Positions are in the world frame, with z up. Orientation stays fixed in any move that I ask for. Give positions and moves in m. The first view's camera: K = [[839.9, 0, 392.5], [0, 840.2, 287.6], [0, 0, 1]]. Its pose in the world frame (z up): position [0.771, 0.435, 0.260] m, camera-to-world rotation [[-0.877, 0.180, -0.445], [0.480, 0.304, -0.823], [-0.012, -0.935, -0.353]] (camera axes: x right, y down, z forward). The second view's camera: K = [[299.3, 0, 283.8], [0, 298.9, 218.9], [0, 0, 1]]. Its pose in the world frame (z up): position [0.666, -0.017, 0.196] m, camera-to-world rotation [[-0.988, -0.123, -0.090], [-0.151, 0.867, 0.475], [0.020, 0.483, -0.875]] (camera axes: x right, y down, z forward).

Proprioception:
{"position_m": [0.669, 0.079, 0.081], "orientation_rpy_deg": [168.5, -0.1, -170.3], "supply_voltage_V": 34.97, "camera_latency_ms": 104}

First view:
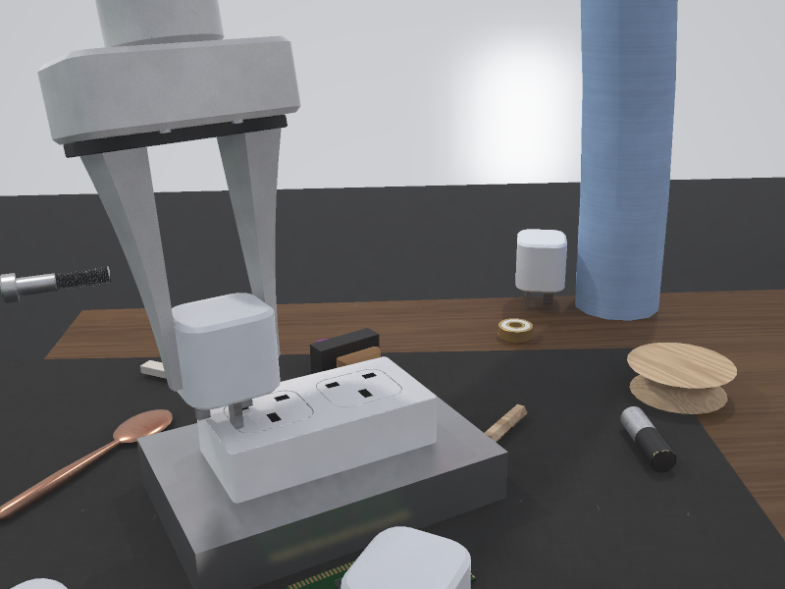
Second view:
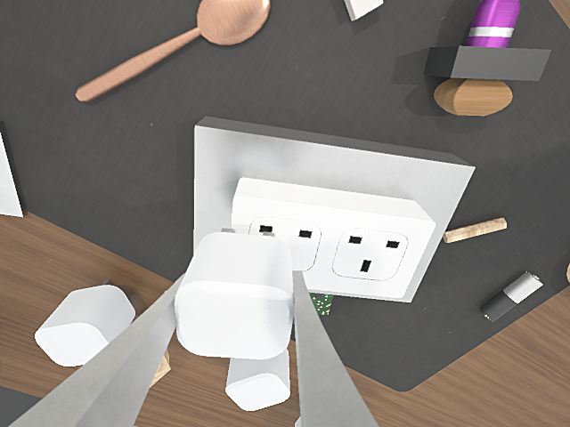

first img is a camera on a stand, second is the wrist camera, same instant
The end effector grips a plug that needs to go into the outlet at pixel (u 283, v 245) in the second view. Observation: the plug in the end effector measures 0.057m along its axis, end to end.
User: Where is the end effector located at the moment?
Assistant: [0.669, 0.079, 0.081]

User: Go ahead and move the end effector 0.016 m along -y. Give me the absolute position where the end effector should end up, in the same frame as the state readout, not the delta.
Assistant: [0.669, 0.063, 0.081]

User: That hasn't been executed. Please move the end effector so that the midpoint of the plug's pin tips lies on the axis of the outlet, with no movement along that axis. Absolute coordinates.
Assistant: [0.649, 0.076, 0.081]
